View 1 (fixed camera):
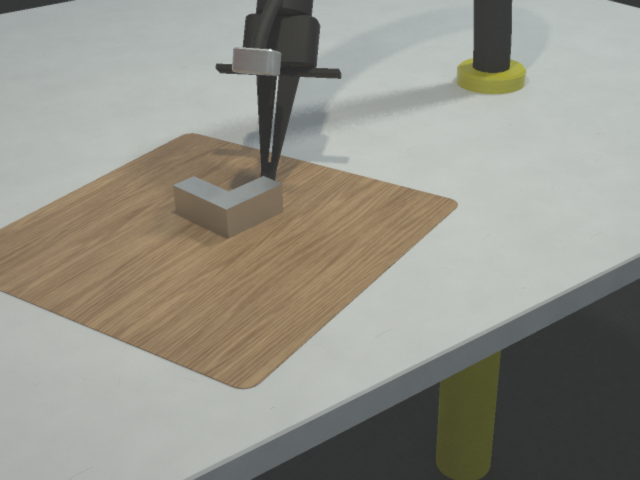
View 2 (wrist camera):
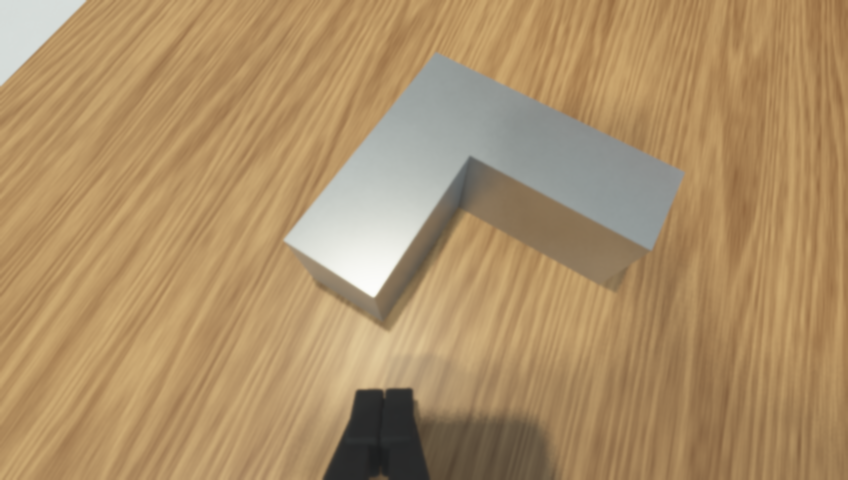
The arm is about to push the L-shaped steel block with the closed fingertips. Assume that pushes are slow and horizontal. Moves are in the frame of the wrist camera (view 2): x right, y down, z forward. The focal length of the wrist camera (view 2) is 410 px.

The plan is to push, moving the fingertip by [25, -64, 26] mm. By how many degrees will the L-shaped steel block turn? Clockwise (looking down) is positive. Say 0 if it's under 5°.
0
